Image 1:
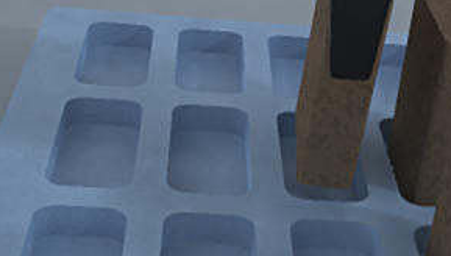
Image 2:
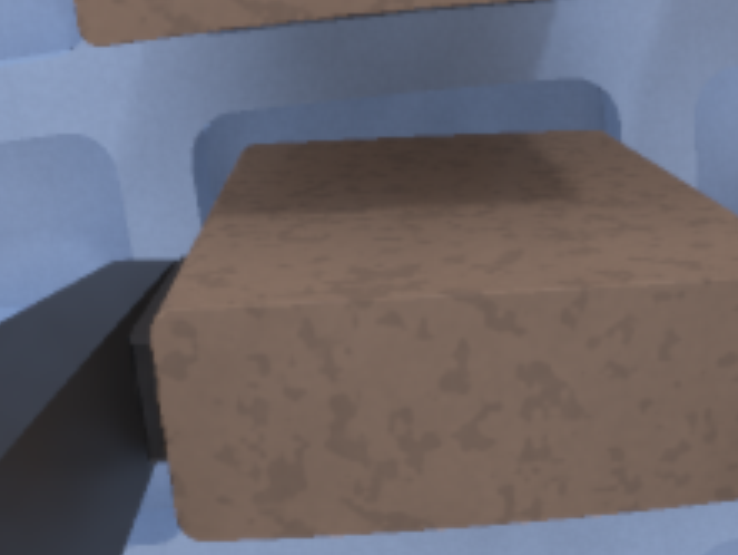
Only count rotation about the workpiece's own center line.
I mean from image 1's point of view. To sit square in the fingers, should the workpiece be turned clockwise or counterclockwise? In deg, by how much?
0 degrees
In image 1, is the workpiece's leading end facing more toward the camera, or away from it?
Away
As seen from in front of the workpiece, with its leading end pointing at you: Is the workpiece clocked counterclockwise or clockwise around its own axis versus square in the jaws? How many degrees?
0 degrees
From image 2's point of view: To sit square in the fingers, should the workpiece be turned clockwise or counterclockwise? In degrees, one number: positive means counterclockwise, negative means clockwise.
0
